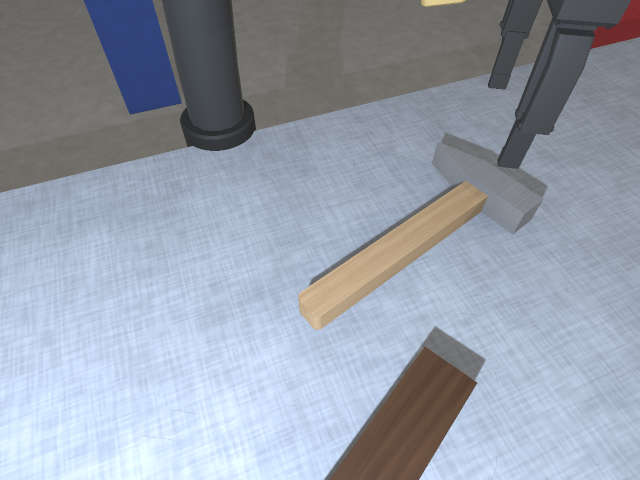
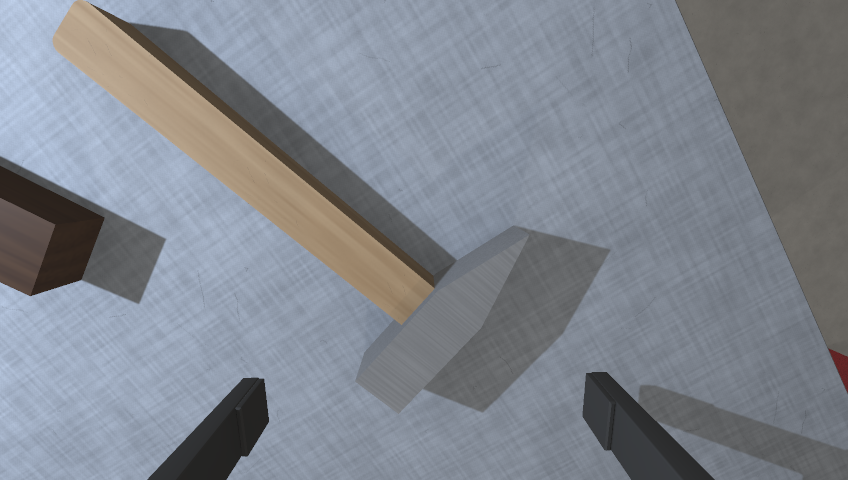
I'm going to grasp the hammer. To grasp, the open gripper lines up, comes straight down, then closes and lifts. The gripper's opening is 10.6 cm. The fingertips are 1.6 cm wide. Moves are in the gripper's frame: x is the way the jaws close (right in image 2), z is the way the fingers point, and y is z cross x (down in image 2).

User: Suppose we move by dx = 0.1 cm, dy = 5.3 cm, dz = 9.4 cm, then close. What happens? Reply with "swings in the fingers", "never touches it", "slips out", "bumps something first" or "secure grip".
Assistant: slips out

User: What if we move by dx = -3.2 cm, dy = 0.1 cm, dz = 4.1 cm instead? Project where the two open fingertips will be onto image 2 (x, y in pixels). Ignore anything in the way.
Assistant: [237, 344] and [471, 340]

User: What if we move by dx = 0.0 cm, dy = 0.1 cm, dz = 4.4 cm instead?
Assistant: [309, 339] and [539, 335]
